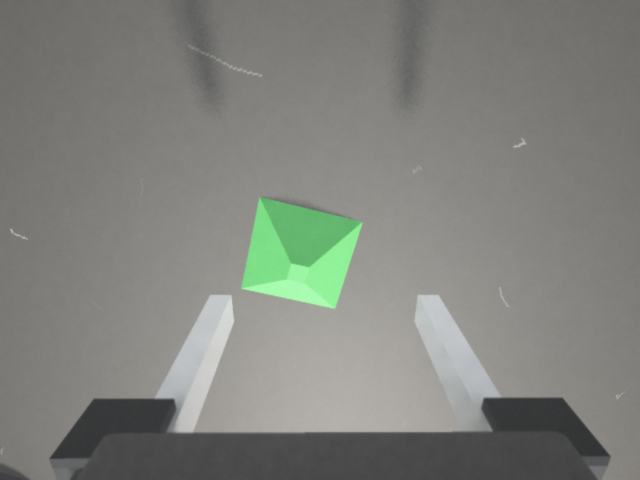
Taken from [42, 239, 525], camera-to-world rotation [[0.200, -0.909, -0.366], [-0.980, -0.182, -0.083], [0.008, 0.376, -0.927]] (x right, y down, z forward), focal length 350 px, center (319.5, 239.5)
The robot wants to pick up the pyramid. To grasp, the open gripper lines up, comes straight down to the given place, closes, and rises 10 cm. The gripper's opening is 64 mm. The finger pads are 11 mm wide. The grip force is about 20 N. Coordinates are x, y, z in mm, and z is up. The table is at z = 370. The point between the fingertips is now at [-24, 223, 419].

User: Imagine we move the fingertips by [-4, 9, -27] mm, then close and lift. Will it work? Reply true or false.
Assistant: false

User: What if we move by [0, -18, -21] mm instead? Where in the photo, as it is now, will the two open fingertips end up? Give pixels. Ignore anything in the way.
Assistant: [288, 285] and [443, 285]

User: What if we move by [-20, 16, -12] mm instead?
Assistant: [195, 326] and [354, 326]

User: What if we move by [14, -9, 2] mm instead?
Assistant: [265, 277] and [455, 277]
